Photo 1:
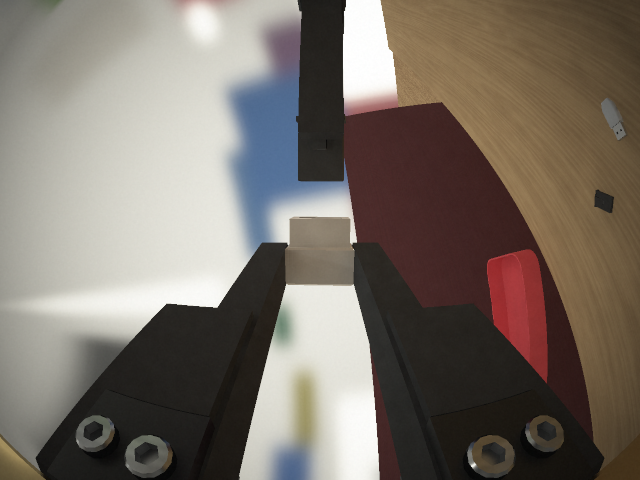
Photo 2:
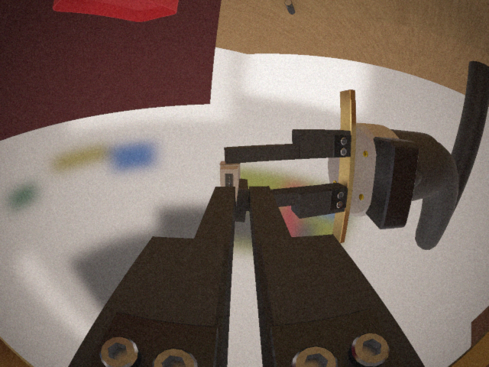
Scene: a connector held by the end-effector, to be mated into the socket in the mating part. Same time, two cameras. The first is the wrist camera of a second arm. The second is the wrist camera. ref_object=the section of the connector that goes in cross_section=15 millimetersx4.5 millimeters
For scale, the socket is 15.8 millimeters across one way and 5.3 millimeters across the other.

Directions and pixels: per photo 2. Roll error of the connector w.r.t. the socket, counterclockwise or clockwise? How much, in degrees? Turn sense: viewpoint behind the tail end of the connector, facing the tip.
8 degrees clockwise
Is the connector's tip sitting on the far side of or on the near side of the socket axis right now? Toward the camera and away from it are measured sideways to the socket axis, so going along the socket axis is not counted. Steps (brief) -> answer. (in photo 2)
Photo 2: tip at (241,191), socket at (229,185)
Photo 1: tip at (321,181), socket at (320,217)
Let g be the gap along the axis, d the offset away from photo 2's camera, and s the offset to the right in photo 2
s ≈ 7.7 mm
In photo 2 it looks 1.7 mm out along the axis: 0.29 g + 0.95 d - 0.1 s = 1.7
In photo 1 it looks 12.4 mm out along the axis: 1.0 g + 0.01 d - 0.07 s = 12.4
Solving: g = 13.0 mm, d = -1.4 mm
Answer: Near side
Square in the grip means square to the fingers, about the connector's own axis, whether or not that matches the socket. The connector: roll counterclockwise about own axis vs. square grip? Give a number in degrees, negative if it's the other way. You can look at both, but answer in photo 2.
-8
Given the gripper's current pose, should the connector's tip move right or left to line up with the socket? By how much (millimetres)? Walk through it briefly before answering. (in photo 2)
Tip at (241,191), socket at (229,185)
Gap along the axis ≈ 13.0 mm
Pushed straight in, it lands at (241,184)
Its miss has a component of 12.2 px right
Scale that way ≈ 1.58 px/mm
Offset = 12.2 / 1.58 = 7.7 mm
Answer: 7.7 mm left
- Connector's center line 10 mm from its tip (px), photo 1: (321,151)
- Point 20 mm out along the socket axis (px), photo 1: (320,163)
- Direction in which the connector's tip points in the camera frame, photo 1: [0.00, 0.99, 0.15]
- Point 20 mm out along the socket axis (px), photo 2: (227,196)
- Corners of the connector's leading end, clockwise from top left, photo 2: (239,178), (247,179), (243,203), (236,202)
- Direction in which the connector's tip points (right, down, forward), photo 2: [-0.01, -0.27, 0.96]
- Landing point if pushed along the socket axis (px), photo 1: (320,219)
